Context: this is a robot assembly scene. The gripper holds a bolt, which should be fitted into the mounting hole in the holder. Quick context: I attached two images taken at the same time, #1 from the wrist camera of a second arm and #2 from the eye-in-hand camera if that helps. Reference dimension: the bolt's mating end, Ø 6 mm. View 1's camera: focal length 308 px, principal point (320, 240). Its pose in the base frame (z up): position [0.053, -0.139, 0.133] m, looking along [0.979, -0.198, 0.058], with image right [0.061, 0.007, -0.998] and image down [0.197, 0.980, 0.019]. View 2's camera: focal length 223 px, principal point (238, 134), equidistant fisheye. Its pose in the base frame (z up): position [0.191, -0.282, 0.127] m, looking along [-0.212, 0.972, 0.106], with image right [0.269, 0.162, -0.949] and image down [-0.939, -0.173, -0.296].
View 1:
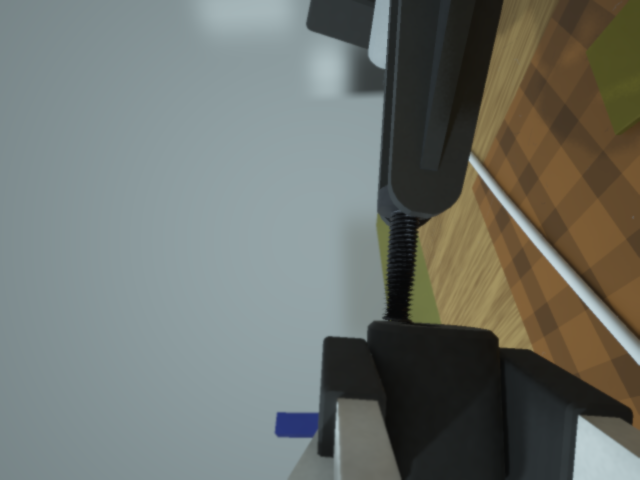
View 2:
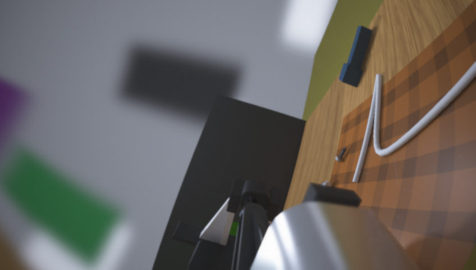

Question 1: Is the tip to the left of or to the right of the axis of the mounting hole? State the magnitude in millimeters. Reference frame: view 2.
left, 3.4 mm
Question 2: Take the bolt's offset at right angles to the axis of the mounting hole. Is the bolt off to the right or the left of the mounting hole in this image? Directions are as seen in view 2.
The left
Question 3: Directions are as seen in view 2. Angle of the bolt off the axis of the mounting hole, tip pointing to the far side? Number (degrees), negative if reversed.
-1.2
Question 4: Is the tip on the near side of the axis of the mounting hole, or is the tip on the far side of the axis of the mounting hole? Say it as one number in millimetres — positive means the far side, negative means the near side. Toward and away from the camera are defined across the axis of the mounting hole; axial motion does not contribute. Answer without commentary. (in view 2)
-2.9
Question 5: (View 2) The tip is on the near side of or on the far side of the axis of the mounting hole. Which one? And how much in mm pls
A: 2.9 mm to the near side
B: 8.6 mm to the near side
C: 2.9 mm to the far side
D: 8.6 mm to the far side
A
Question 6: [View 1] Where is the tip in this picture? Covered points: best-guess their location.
(396, 320)
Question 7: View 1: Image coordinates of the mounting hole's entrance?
(420, 324)
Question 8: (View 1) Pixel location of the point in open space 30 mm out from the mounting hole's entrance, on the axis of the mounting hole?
(420, 172)
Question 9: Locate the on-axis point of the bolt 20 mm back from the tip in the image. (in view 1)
(404, 220)
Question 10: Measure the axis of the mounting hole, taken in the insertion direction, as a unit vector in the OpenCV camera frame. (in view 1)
[-0.06, 0.98, -0.19]
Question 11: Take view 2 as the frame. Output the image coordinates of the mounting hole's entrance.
(252, 202)
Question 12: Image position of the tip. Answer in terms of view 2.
(248, 199)
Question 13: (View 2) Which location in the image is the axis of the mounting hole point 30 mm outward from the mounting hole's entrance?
(251, 225)
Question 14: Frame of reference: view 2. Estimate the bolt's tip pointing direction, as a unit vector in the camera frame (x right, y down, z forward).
[0.04, -0.22, 0.98]
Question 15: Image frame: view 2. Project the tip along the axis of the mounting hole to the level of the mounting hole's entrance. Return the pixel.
(248, 199)
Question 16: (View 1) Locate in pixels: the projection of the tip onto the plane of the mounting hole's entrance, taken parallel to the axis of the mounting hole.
(396, 322)
